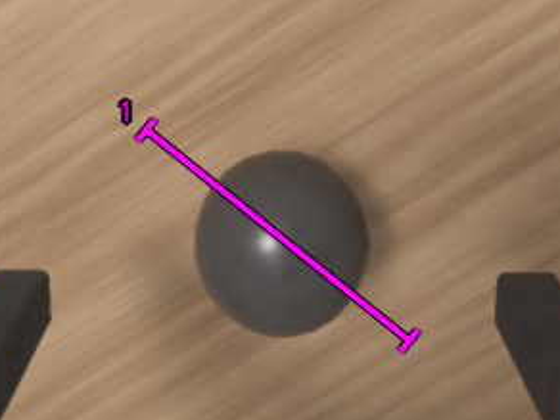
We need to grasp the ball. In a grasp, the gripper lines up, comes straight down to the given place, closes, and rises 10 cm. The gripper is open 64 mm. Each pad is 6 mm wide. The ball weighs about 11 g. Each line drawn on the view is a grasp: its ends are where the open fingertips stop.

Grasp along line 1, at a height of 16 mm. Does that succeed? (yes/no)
yes
